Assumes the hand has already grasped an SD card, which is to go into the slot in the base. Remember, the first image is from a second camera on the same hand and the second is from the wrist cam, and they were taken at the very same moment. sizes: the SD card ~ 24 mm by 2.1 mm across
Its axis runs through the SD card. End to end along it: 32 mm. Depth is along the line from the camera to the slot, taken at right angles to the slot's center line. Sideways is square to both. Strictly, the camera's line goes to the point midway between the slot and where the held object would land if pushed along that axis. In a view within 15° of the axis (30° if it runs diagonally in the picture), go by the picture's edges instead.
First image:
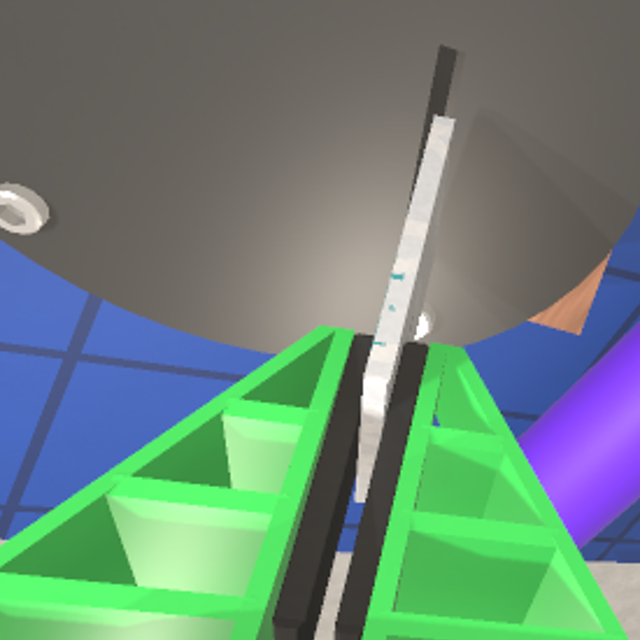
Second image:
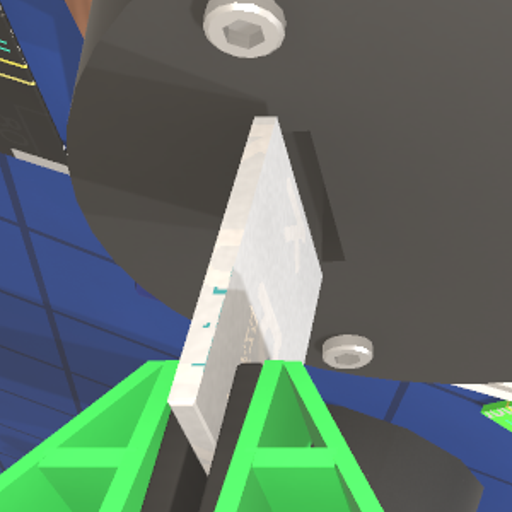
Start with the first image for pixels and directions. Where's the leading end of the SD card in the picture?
(434, 191)
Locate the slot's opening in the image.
(434, 140)
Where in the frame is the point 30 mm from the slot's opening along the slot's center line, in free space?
(339, 329)
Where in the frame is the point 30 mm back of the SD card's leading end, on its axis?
(375, 428)
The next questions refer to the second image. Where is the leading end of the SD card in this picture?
(291, 201)
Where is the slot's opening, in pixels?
(316, 202)
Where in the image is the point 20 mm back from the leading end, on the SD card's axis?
(251, 361)
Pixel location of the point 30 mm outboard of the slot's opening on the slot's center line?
(307, 465)
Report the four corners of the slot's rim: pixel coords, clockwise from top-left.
(281, 132), (309, 130), (345, 260), (321, 262)
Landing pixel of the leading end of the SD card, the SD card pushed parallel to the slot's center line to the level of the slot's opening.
(292, 178)
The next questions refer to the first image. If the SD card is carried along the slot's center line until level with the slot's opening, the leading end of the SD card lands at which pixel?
(441, 175)
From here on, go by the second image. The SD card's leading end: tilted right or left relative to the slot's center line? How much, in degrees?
Right, 8°
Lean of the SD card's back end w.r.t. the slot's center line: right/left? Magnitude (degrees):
Left, 8°
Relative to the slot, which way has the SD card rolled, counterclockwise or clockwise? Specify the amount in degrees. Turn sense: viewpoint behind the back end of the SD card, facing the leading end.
Counterclockwise, 2°
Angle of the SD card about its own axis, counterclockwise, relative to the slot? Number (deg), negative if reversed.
2
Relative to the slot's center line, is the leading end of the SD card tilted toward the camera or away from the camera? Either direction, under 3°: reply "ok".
Away
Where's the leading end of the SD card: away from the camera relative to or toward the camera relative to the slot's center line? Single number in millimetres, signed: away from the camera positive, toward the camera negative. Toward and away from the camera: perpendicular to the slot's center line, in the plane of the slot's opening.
-4.2
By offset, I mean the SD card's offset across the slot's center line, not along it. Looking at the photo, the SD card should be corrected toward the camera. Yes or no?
No
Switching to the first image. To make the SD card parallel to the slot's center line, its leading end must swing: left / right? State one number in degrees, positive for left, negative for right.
-8
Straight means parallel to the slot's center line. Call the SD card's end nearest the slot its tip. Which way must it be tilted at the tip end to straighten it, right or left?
right
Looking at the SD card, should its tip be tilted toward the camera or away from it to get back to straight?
away
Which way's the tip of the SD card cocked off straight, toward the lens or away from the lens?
Toward
